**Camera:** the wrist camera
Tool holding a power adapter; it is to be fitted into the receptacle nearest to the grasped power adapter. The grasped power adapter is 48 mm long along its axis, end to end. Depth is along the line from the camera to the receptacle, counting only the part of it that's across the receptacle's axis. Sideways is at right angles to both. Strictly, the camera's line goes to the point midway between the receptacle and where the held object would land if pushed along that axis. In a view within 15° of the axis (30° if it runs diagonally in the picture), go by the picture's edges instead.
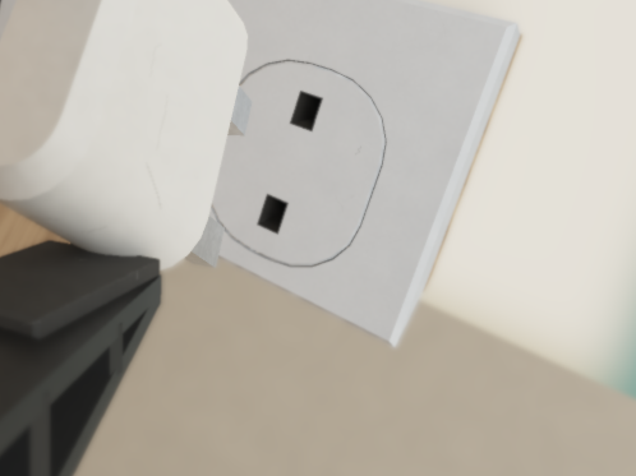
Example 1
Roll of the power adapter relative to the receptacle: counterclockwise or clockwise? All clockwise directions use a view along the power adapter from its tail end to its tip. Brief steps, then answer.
Across its tip, its midline runs from (205, 267) to (242, 103)
Matched to the receptacle, that would run from (181, 258) to (265, 106)
So it's rolled about 18° counterclockwise
Final answer: counterclockwise

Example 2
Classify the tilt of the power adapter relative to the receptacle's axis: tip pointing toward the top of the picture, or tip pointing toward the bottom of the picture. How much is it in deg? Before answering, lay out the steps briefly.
Tip at (224, 180)
30 mm back along its center line: (131, 92)
If it were straight, that would be at (128, 213)
The difference has a component of 114.0 px toward the top of the picture
At about 7.95 px/mm, that's 114.0 / 7.95 = 14.3 mm
Its tail end leans asin(14.3 / 30) = 28° that way, so its tip points toward the bottom of the picture
Final answer: 28 deg down

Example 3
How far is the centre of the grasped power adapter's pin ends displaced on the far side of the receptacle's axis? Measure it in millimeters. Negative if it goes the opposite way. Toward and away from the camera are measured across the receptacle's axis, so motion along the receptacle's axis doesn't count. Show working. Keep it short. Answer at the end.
Tip at (224, 180), receptacle at (289, 163)
Gap along the axis ≈ 29.5 mm
Pushed straight in, it lands at (283, 160)
Its miss has a component of 4.4 px to the far side
Scale that way ≈ 4.85 px/mm
Offset = 4.4 / 4.85 = 0.9 mm
Final answer: 0.9

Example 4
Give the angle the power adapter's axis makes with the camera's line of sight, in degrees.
32

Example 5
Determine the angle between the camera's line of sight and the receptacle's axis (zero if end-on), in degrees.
19
